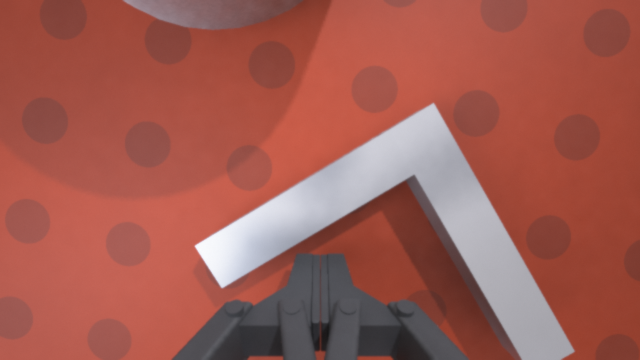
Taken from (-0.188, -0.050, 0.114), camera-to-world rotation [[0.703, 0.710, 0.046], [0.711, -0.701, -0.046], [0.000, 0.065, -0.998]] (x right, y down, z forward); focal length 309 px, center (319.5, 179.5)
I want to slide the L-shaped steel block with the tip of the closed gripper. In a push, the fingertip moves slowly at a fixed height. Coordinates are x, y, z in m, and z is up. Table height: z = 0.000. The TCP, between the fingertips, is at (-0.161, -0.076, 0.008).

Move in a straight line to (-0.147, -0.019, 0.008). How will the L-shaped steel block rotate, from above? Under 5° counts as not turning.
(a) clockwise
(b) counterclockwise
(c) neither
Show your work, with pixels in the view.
The push goes from (320, 267) to (468, 180).
In the view, it goes mostly right.
The center of mass is at (399, 223).
The push's line passes through the center of mass.
Pushing right, through the center of mass, slides it with almost no turn.
Answer: c

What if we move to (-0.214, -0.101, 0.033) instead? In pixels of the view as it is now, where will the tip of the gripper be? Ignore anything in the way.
(114, 226)
